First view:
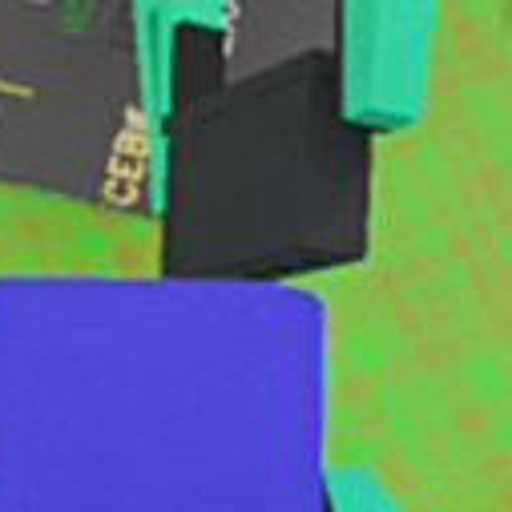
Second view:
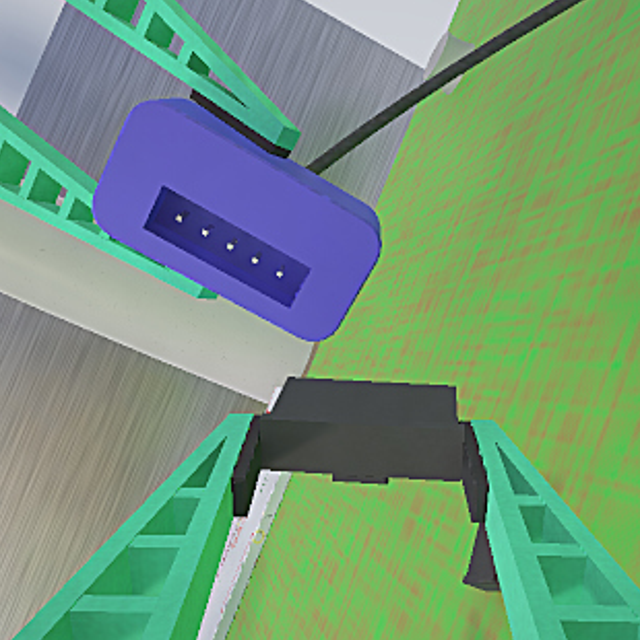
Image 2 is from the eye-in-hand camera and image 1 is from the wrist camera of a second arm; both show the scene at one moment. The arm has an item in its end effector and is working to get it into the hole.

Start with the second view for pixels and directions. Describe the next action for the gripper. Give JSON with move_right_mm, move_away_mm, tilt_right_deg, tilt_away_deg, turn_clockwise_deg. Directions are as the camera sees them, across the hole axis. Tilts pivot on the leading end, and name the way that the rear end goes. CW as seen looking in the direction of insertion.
{"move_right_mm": -26.4, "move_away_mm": -12.1, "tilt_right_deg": 4, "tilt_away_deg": -1, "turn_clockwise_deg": 28}
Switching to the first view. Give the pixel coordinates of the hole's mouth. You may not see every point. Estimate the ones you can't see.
x=193, y=350
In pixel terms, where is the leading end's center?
x=256, y=274
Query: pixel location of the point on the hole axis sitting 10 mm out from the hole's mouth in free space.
x=196, y=211
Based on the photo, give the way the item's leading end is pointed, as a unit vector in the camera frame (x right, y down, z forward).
[-0.06, 1.00, -0.05]
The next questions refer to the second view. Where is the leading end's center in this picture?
x=371, y=402
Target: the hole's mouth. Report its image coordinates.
x=228, y=248
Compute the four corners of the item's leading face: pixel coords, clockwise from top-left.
x=288, y=376, x=455, y=385, x=452, y=427, x=289, y=418
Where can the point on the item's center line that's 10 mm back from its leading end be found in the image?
x=365, y=429
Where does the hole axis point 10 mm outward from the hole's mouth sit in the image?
x=216, y=262
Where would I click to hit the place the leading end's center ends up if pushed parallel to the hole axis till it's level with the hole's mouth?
x=371, y=372
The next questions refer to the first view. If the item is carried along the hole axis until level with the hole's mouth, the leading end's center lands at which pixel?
x=253, y=417
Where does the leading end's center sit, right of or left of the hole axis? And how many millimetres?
5 mm right
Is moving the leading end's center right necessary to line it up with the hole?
No
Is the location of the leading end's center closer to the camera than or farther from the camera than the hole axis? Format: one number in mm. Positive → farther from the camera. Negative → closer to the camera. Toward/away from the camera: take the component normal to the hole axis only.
+29
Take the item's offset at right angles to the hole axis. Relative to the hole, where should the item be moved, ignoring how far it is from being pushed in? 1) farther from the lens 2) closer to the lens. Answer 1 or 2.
2
